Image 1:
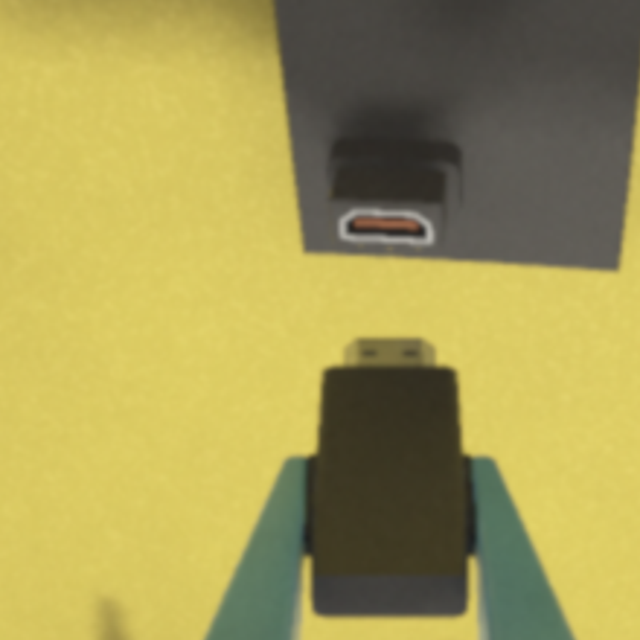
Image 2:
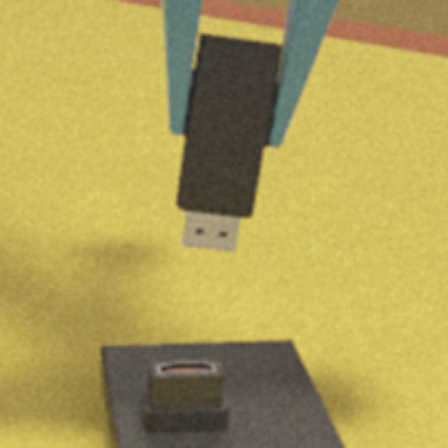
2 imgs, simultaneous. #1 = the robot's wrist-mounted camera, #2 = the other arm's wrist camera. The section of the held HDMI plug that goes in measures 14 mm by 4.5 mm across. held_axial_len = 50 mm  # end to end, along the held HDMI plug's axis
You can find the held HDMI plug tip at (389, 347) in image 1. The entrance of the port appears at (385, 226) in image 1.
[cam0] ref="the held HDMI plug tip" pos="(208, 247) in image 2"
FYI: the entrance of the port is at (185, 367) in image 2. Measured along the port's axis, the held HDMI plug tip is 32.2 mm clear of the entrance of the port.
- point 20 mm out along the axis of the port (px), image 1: (368, 302)
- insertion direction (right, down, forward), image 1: [0.13, -0.78, 0.61]
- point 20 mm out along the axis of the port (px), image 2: (188, 296)
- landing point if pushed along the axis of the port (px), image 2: (203, 363)
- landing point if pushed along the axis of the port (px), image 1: (414, 218)
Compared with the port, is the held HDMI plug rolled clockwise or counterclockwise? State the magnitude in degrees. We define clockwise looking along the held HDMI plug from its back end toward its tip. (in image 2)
clockwise, 2°
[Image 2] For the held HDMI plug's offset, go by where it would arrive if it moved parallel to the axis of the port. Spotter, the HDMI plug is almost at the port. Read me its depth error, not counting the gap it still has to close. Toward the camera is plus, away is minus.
-2.9 mm
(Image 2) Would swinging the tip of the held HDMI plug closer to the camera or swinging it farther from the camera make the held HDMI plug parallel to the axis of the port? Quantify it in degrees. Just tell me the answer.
farther, 8°
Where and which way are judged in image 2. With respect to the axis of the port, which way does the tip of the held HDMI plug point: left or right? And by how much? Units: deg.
left, 7°
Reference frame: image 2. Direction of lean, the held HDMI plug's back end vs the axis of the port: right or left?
right
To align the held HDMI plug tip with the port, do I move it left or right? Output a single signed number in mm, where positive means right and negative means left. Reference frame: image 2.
-4.8
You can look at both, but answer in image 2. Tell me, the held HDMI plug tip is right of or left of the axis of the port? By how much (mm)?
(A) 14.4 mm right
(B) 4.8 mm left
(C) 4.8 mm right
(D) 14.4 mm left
C
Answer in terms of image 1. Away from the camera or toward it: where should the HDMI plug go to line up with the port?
Away from it
